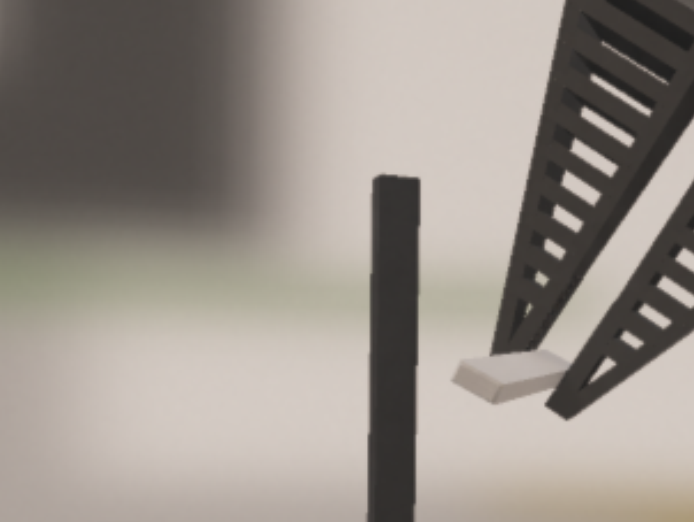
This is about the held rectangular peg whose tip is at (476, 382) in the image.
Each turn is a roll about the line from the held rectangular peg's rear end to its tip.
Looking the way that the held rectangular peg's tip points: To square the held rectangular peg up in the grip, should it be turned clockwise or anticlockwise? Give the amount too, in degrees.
Anticlockwise, 6°

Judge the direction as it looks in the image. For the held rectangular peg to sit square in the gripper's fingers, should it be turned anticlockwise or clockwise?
Clockwise
